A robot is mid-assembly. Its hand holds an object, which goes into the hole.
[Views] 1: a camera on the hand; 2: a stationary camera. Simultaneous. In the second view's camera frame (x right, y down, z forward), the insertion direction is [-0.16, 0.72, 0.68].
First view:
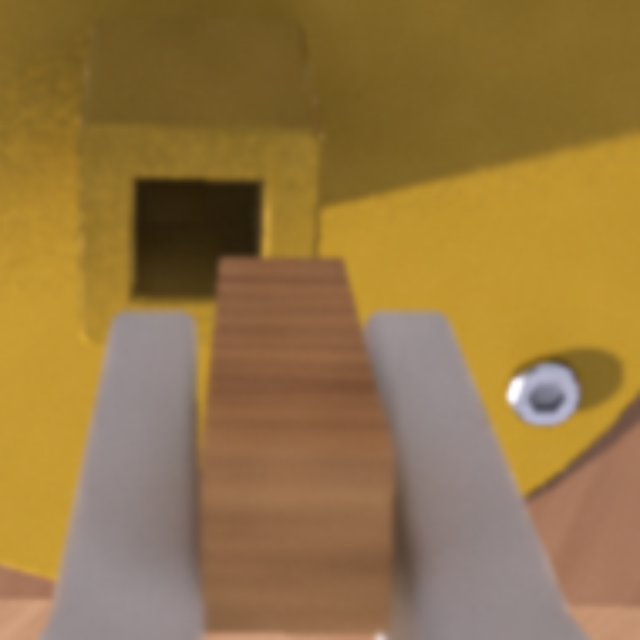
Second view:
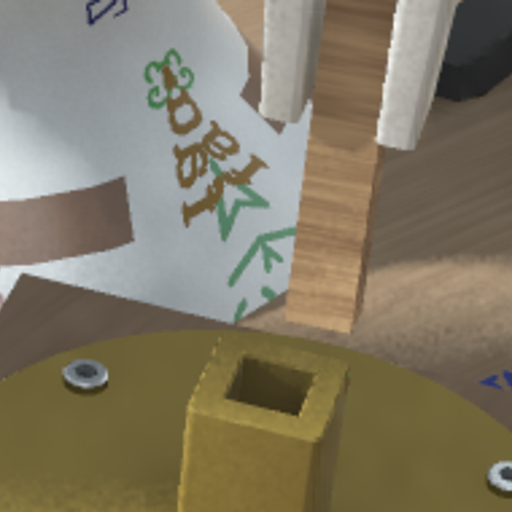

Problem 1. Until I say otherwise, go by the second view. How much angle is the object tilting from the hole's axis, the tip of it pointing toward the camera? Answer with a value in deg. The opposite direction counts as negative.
16
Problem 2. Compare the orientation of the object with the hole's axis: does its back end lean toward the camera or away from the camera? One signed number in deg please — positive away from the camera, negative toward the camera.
16
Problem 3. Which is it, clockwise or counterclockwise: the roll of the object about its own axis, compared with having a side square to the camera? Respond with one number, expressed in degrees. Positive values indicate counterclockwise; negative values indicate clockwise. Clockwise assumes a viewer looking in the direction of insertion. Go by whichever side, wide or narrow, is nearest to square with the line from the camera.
-8
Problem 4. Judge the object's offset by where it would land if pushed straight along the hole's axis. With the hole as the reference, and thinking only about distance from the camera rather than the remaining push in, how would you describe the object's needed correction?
Further from the camera
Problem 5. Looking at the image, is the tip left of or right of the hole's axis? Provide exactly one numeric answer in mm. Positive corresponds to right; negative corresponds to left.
5.2
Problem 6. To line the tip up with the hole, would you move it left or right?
left
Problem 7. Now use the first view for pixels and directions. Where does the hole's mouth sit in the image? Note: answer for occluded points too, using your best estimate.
[198, 241]
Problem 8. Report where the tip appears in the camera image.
[280, 318]
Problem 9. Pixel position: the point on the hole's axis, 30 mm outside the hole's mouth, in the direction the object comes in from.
[205, 447]
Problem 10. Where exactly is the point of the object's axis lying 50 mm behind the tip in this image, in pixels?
[294, 523]
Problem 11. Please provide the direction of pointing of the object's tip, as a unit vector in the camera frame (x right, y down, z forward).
[0.04, -0.19, 0.98]
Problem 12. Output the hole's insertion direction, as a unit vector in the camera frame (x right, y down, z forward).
[0.00, -0.45, 0.89]
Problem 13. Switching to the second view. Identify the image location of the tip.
[323, 316]
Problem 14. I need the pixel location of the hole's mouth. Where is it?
[271, 384]
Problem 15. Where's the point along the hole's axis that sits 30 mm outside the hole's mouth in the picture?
[296, 181]
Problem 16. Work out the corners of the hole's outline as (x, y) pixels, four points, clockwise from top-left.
[244, 354], [315, 371], [298, 414], [225, 396]
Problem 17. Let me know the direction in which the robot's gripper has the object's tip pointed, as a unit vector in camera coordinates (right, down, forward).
[-0.16, 0.87, 0.46]
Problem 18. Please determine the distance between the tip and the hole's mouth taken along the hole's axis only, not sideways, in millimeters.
12.2 mm
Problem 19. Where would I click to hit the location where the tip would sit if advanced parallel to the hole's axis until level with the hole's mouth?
[312, 394]
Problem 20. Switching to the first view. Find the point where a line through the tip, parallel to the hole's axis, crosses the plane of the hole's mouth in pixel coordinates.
[273, 243]
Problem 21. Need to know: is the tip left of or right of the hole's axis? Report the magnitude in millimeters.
right, 5.3 mm
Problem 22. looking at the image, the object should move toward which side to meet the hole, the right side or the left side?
the left side
